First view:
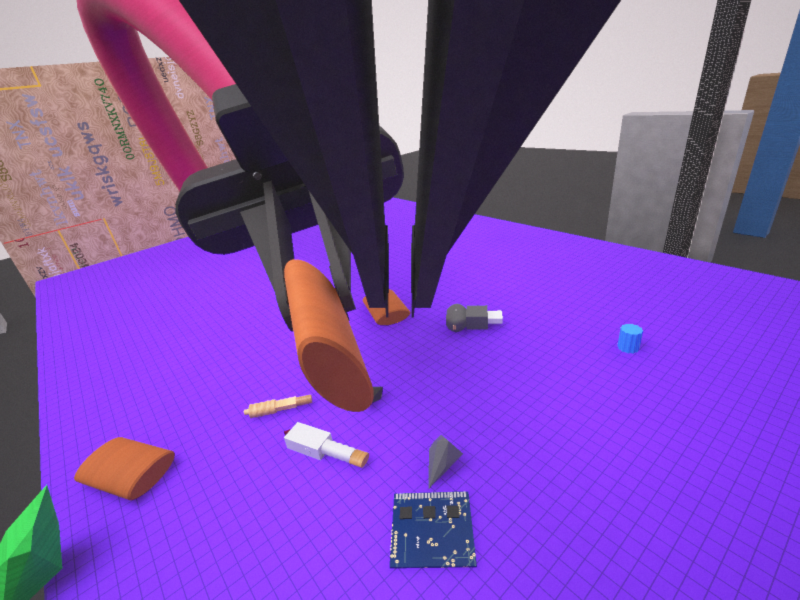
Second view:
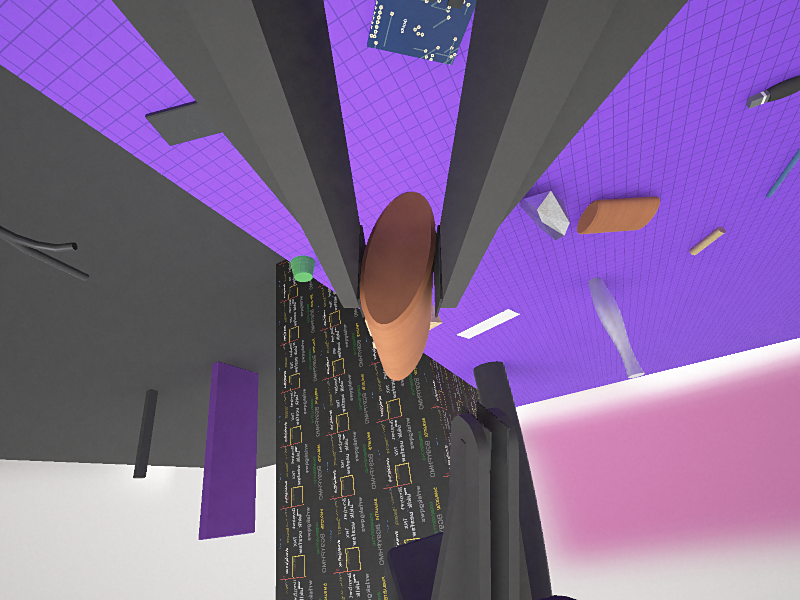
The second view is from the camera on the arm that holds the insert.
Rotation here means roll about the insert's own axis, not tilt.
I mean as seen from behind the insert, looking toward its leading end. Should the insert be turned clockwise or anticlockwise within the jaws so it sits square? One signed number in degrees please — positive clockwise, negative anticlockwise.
-12
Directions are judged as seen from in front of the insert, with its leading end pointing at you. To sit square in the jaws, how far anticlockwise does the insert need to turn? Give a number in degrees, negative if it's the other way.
-12
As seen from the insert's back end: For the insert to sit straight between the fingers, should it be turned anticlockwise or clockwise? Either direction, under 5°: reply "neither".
anticlockwise
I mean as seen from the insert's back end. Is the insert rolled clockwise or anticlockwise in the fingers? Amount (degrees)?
12° clockwise
